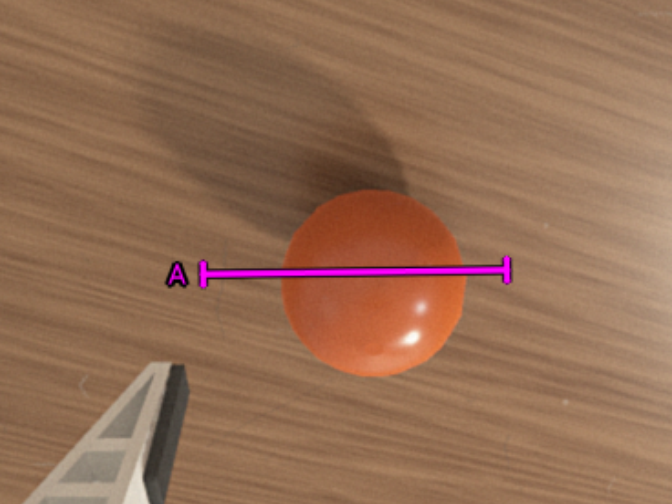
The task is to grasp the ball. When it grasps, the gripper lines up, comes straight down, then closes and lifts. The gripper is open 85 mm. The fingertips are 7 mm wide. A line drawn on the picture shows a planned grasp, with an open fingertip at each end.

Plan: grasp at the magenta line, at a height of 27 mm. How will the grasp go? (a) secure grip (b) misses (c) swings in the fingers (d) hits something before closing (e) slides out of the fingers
a
